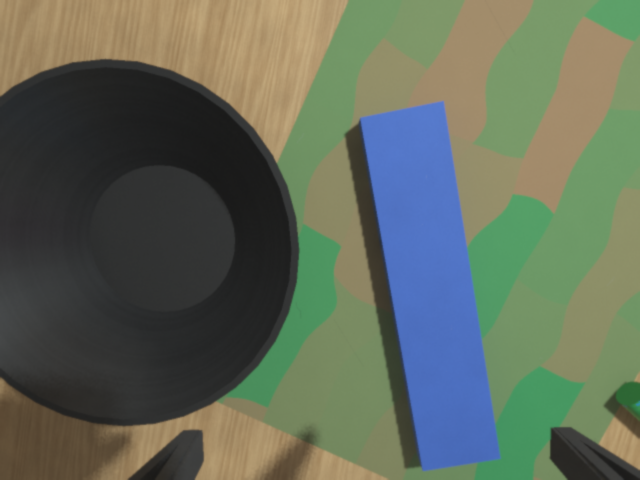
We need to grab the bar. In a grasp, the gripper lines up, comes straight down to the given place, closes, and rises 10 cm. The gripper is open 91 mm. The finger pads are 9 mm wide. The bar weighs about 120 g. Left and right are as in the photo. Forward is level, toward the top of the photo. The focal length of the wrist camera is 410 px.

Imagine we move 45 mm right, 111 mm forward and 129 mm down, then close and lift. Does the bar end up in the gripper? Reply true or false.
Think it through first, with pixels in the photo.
Open fingertips: [351, 116] and [518, 111]
Their height above the table: 3 mm
Way in: clear.
The fingers overlap it by 12 mm from their tips.
Width at the pads: 43 mm
Once gripped, the pads press on it head-on.
Weight: about 120 g
Center of mass: [429, 291], 99 mm horizontally from the middle of where it's gripped
The pads can hold that.
Answer: true
